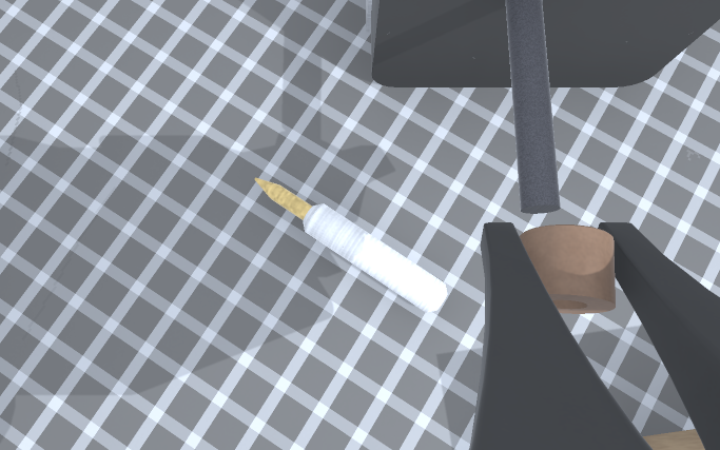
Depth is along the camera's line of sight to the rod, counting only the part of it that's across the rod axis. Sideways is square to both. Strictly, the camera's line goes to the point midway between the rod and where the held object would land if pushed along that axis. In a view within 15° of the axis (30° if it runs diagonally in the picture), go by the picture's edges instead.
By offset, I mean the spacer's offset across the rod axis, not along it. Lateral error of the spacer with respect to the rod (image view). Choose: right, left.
Right

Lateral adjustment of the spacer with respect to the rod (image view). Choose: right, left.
Left

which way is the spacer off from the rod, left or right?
right

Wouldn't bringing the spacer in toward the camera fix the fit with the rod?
Yes

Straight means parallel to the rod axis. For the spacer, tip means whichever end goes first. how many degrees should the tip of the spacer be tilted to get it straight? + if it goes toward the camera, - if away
+8°

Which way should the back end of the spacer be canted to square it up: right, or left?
It should be canted right.

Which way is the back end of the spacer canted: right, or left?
It's canted left.
